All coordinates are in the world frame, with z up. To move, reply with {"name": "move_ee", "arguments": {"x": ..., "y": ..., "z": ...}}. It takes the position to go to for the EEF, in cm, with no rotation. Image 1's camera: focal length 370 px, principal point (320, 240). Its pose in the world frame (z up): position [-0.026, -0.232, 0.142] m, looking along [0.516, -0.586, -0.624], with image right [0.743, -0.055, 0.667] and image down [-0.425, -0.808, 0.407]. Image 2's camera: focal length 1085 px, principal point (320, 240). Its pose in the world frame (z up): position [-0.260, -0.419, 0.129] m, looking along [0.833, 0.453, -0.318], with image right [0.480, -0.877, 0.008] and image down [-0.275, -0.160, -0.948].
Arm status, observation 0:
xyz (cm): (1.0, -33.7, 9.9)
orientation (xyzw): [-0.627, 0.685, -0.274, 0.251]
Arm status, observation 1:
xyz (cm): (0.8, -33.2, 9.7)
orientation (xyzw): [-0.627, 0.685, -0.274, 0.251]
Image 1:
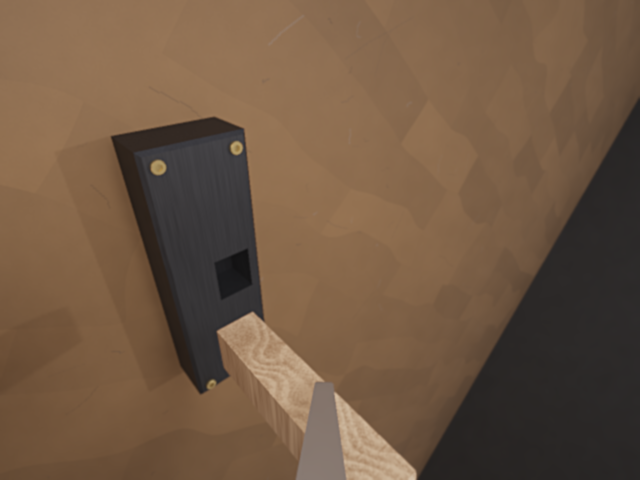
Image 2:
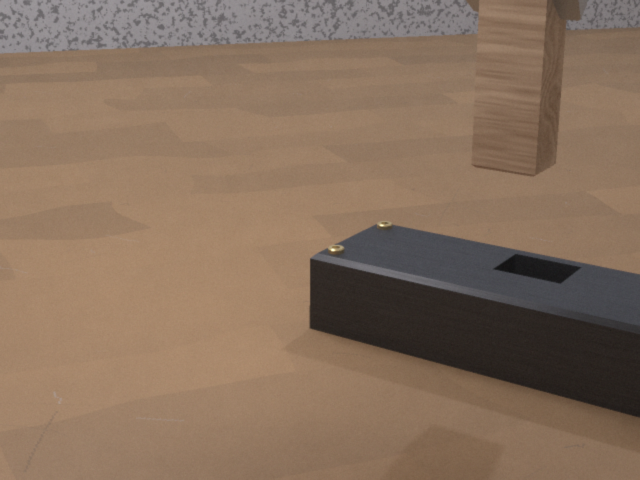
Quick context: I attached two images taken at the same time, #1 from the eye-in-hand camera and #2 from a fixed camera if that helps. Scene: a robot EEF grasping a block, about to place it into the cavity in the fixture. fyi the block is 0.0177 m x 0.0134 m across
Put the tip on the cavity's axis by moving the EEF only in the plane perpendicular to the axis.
{"name": "move_ee", "arguments": {"x": 2.6, "y": -33.5, "z": 9.7}}
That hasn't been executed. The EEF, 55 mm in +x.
{"name": "move_ee", "arguments": {"x": 6.3, "y": -33.2, "z": 9.7}}
